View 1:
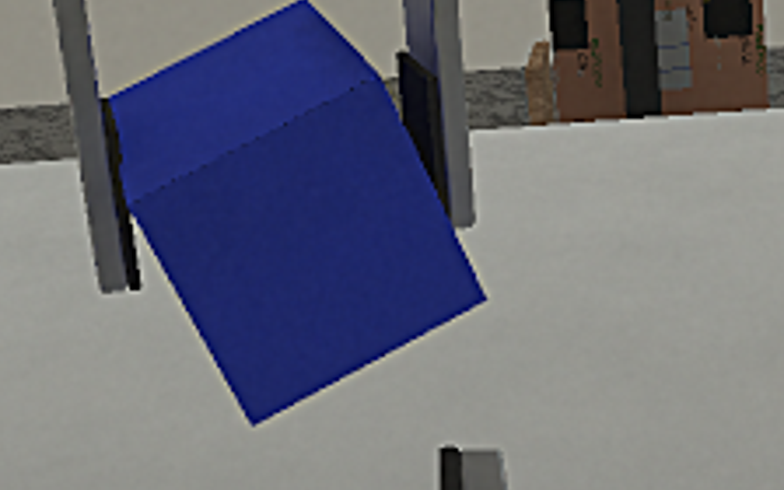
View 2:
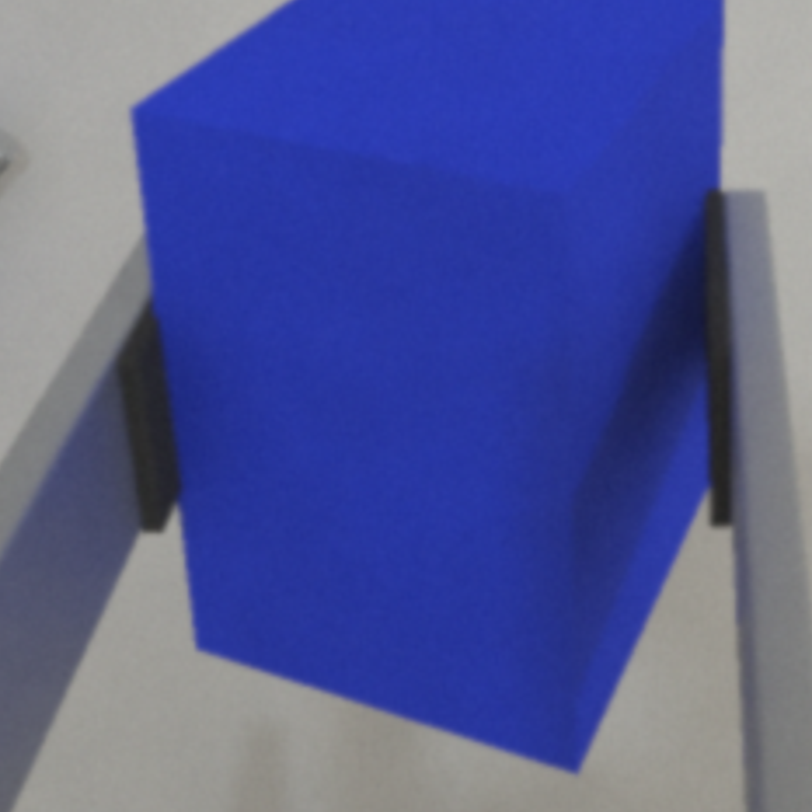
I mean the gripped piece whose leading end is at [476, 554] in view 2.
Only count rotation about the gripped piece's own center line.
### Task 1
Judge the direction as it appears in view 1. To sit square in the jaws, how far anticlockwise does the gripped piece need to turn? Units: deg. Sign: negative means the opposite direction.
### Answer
-19
